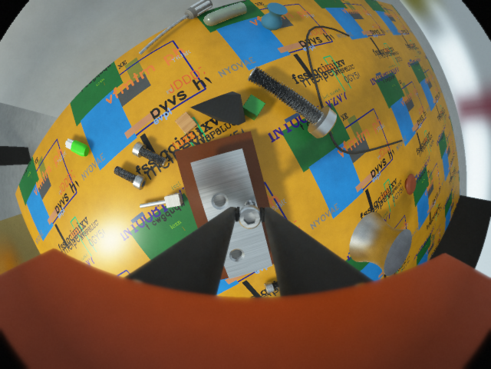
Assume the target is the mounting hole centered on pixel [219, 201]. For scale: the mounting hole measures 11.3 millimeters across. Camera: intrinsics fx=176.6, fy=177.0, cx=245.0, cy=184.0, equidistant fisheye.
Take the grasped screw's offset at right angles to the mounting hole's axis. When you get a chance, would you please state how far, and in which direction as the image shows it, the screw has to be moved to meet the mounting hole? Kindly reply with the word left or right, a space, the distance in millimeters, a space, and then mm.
left 26.5 mm

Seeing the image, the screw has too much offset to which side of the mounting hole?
The right

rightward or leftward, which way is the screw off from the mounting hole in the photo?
rightward

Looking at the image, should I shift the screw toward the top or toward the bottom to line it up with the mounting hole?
Shift it toward the top of the image.

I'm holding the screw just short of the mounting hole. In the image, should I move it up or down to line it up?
up

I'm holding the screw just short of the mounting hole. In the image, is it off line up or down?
down

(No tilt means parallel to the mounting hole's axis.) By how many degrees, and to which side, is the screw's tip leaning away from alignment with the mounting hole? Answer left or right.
10.0 degrees, right

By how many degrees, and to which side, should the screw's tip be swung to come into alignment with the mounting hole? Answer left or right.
10.0 degrees, left

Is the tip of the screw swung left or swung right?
It's swung right.
